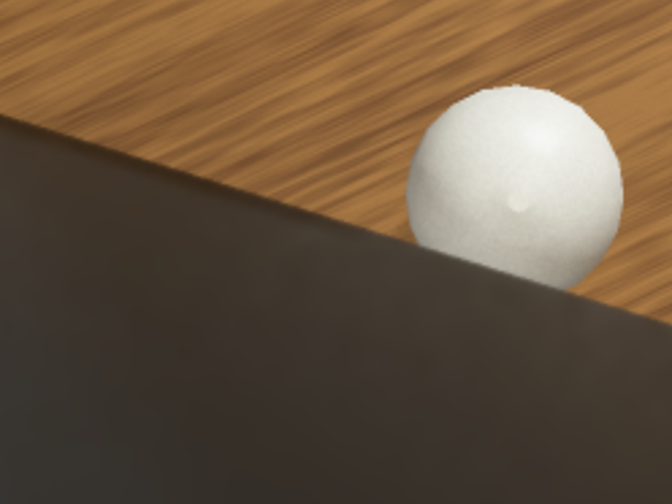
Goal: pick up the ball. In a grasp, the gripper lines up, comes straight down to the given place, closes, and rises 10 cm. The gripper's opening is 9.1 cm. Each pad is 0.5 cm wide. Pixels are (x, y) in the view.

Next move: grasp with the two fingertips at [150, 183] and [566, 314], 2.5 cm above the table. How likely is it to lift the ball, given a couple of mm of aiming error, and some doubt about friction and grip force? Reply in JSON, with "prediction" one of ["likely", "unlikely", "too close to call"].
{"prediction": "unlikely"}
